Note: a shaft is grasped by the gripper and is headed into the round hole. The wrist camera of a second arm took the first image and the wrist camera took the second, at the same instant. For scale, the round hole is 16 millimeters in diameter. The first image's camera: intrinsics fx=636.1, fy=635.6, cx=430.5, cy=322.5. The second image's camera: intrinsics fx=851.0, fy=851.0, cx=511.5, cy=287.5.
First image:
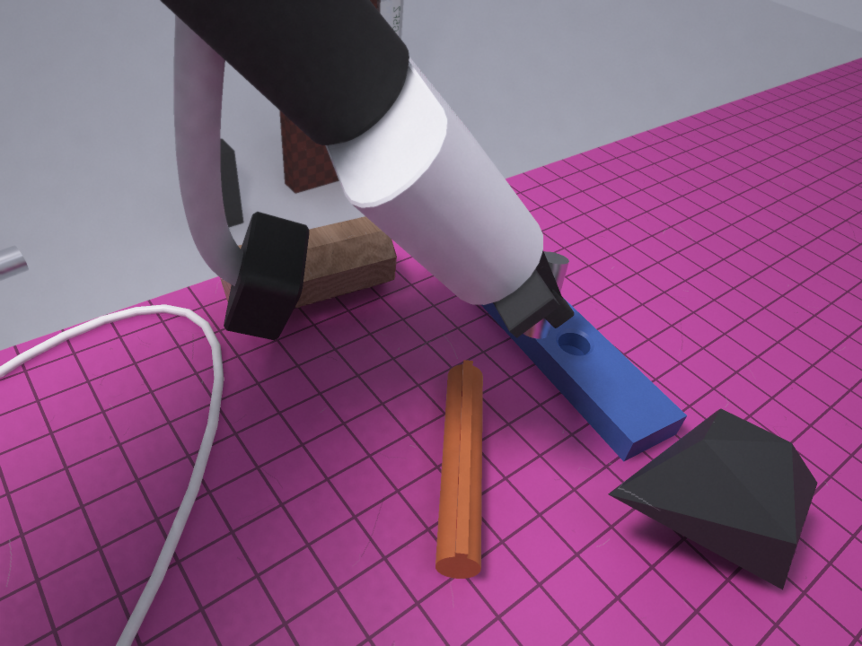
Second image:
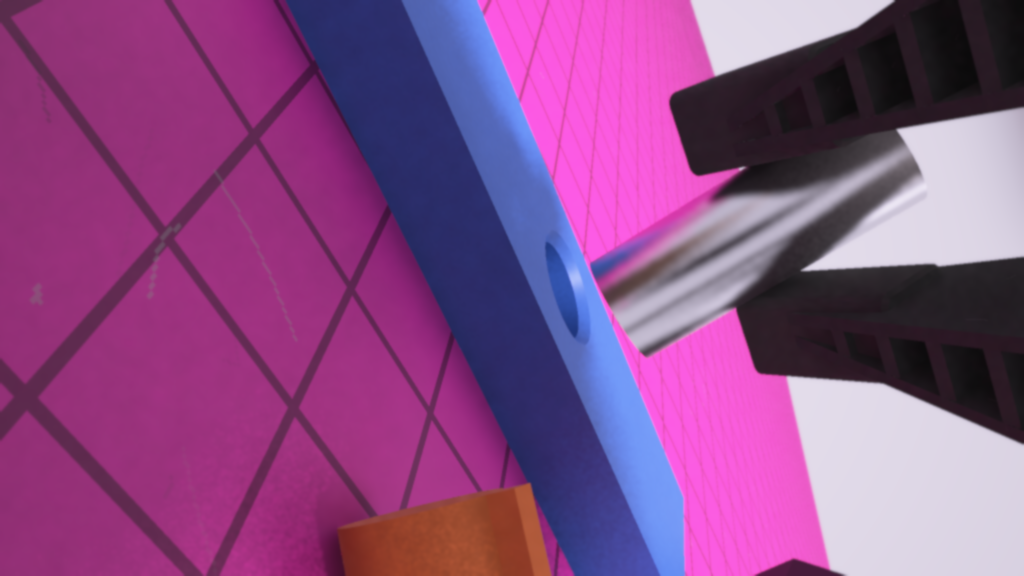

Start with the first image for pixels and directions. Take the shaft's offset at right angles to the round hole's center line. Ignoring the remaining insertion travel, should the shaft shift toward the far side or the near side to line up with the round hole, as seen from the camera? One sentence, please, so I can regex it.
It should shift toward the far side.
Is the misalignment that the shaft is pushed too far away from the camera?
No
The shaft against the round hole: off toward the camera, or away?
toward the camera
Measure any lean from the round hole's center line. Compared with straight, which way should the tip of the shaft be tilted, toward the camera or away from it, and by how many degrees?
Away from the camera, 16°
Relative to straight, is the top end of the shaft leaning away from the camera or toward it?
It leans 16 degrees away from the camera.
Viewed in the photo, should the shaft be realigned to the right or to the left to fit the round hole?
Right
